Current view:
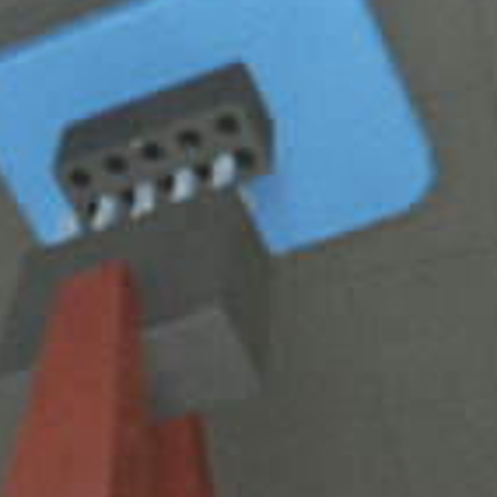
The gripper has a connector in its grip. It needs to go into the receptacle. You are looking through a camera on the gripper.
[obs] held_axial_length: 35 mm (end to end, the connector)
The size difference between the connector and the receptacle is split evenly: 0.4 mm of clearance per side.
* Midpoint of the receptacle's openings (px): x=160, y=170
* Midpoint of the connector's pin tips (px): x=155, y=208
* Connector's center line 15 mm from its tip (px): x=143, y=279
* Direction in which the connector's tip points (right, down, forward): [0.10, -0.57, 0.82]

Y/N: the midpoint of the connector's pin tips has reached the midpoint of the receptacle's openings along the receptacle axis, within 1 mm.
No
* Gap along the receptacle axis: 11 mm
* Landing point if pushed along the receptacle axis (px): x=163, y=160

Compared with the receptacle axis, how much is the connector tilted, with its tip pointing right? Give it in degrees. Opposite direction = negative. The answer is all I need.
0

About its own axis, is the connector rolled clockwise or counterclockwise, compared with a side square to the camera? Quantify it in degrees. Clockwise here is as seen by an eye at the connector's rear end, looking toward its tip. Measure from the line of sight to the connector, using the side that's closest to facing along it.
Counterclockwise, 33°
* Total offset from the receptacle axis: 2 mm
